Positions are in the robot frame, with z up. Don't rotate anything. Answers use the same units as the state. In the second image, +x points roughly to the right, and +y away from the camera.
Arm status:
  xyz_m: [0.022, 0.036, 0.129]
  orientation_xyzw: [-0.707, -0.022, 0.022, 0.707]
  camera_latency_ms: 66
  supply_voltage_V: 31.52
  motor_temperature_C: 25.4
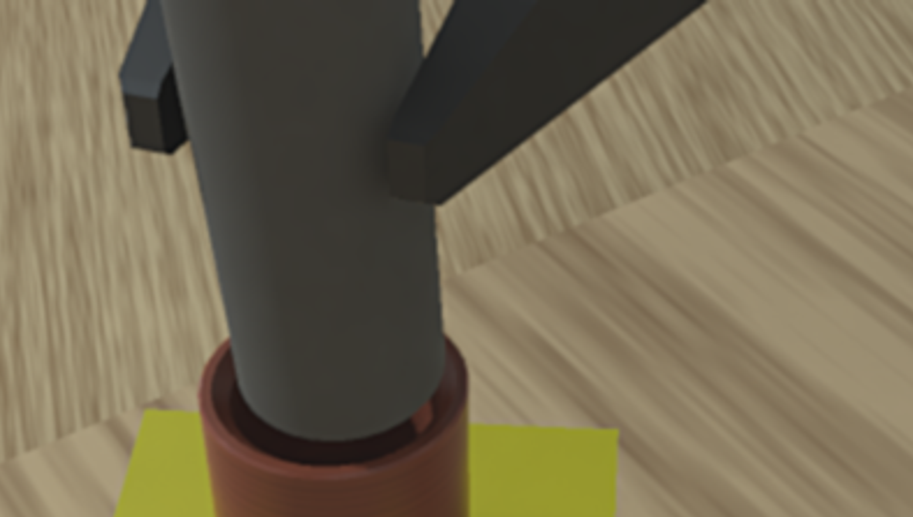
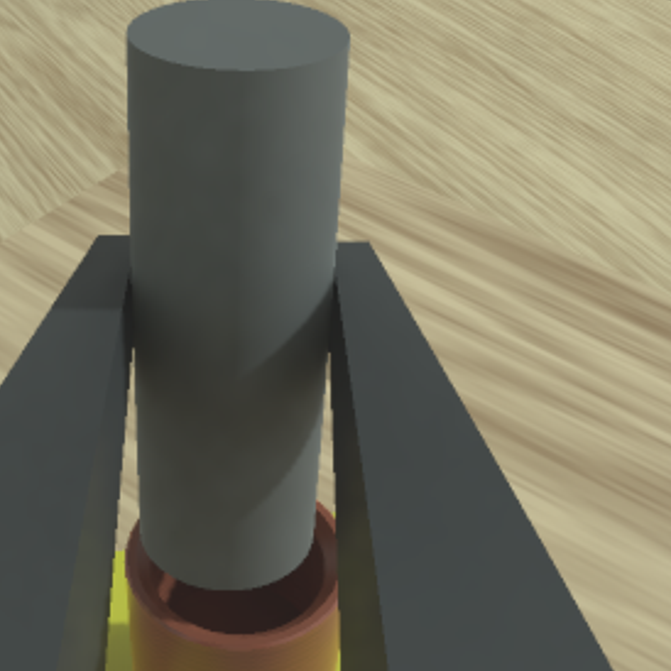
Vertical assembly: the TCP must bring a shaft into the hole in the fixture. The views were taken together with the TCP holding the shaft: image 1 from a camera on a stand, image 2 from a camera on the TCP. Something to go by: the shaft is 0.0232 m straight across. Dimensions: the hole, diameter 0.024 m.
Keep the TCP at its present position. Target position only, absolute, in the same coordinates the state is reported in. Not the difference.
[0.022, 0.036, 0.129]
